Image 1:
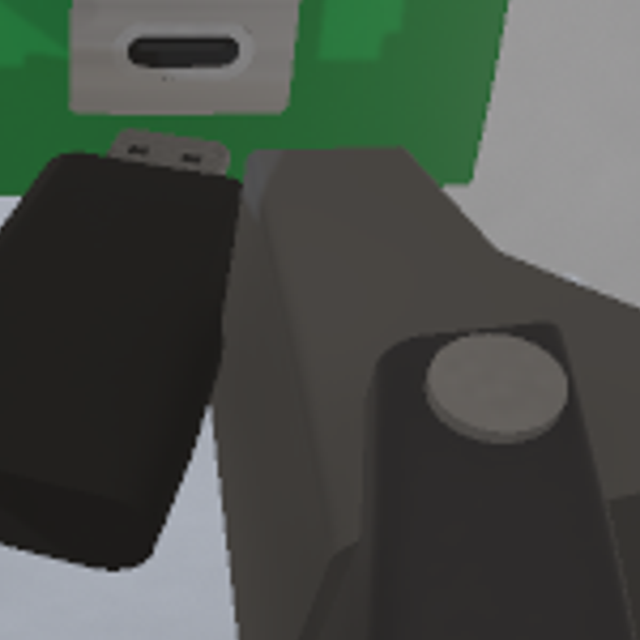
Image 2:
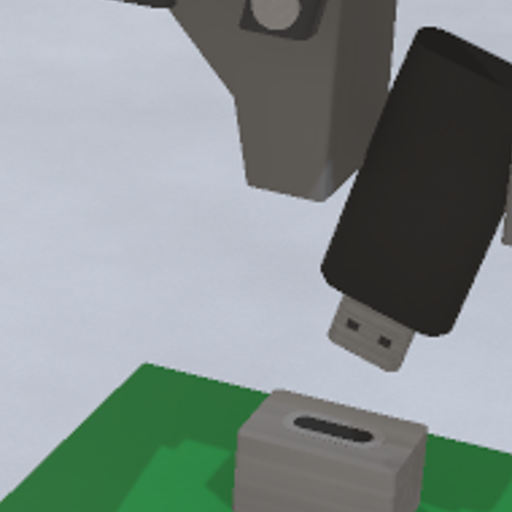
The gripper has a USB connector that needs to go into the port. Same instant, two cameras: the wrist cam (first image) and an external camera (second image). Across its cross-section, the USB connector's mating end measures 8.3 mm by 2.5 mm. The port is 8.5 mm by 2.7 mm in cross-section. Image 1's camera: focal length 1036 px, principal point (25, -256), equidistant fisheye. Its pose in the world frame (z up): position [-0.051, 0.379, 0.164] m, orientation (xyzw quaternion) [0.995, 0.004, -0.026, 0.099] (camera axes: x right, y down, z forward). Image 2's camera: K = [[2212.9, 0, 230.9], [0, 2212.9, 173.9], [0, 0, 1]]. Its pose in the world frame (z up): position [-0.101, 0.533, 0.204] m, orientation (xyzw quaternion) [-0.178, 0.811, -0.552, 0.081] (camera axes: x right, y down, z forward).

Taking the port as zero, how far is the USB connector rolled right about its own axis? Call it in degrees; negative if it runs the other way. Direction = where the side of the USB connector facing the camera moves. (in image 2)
-1

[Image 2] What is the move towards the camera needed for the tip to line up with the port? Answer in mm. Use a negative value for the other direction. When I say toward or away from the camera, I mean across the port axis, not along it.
+3.6

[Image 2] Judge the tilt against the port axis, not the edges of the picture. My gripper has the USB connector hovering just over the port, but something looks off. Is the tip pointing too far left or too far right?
Too far left.

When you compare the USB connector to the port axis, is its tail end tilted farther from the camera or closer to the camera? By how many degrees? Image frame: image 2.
10 deg closer

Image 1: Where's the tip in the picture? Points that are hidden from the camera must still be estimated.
(173, 149)

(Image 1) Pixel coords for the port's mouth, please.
(183, 51)

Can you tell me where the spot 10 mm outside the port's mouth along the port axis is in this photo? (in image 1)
(196, 121)

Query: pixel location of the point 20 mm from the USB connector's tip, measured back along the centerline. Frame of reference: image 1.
(96, 307)

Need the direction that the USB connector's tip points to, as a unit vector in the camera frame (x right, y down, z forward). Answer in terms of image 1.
[0.33, -0.09, 0.94]

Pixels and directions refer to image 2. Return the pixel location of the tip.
(362, 352)

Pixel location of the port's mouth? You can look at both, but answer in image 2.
(333, 429)

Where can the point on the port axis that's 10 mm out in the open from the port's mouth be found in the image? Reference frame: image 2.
(341, 342)

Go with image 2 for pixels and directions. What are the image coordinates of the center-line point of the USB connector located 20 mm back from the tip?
(428, 198)

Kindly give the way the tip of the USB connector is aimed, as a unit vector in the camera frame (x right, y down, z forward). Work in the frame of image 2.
[-0.29, 0.79, 0.54]

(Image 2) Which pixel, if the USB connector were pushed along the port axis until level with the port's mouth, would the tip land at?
(356, 415)

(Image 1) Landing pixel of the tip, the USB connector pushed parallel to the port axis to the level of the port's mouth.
(166, 97)
